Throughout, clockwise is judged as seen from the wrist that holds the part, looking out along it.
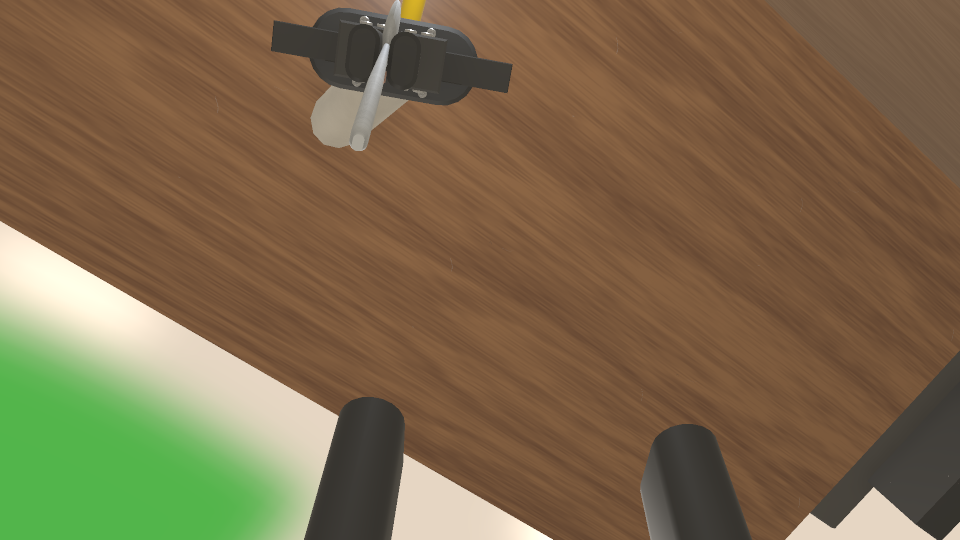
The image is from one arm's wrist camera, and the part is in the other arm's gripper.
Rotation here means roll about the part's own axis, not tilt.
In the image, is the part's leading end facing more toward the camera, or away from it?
Toward
